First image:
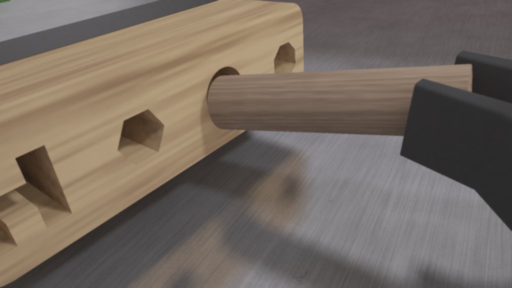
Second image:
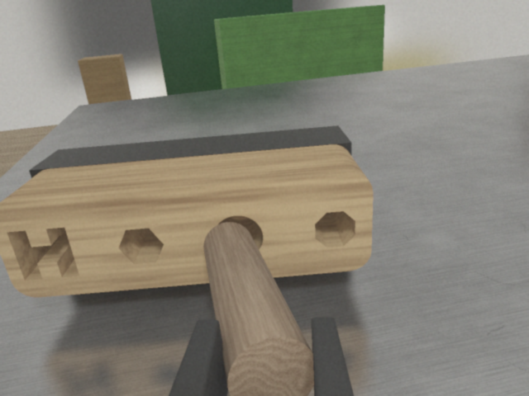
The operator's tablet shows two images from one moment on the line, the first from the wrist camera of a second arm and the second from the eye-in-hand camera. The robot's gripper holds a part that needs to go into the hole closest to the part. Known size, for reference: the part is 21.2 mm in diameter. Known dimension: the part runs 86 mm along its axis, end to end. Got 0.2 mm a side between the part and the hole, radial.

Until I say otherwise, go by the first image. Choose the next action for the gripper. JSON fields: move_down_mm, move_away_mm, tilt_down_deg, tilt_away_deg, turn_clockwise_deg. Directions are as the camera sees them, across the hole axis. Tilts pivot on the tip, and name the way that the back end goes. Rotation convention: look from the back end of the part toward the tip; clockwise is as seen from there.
{"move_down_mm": -3.8, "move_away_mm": 2.6, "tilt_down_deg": 13, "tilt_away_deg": -5, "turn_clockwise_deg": 0}
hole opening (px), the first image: (225, 93)
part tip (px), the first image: (223, 102)
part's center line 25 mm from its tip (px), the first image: (279, 102)
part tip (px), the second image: (228, 245)
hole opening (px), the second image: (238, 238)
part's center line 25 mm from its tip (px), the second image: (236, 269)
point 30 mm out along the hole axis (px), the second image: (236, 278)
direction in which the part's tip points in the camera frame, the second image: [-0.20, -0.24, 0.95]
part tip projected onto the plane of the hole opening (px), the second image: (228, 242)
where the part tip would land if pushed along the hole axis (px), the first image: (219, 101)
